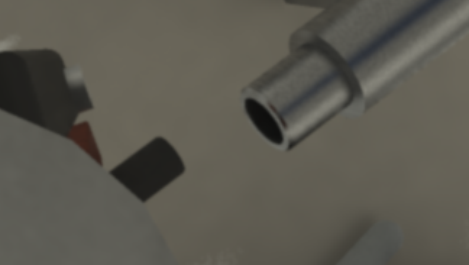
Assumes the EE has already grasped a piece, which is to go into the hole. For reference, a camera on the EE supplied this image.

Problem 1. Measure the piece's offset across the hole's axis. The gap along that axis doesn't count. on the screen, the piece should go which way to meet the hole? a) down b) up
a
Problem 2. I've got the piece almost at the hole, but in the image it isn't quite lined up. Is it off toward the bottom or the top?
top
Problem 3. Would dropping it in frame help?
Yes
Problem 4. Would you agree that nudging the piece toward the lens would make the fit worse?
No
